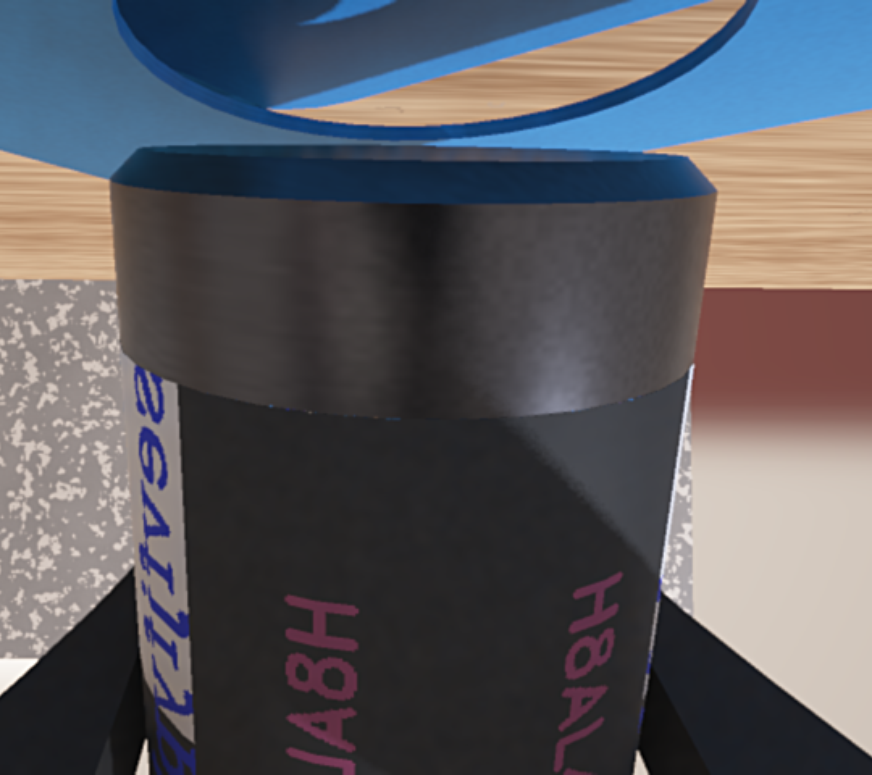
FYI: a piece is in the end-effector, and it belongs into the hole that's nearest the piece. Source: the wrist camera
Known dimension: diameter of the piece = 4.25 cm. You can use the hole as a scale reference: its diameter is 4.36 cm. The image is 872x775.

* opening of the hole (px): (425, 41)
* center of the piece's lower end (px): (406, 150)
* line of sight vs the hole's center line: 66°
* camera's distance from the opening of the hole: 6.4 cm
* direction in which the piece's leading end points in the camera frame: [0.01, -0.96, -0.29]
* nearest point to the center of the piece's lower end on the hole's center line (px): (425, 143)
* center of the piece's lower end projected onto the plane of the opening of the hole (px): (406, 50)
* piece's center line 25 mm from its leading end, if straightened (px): (406, 492)
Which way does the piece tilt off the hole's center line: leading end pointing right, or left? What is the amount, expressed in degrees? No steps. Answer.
2° right
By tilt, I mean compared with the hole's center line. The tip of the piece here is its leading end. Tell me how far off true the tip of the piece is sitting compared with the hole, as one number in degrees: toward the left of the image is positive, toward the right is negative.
-2°
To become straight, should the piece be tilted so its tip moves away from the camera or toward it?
It should be tilted so its tip moves away from the camera.
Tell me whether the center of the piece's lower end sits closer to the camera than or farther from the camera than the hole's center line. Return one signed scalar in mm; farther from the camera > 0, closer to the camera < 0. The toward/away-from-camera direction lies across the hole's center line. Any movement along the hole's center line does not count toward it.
1.4
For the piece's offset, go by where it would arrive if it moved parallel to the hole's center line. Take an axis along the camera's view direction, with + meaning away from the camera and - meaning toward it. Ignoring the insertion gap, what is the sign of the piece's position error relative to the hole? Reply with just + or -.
+
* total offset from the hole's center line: 2.0 mm
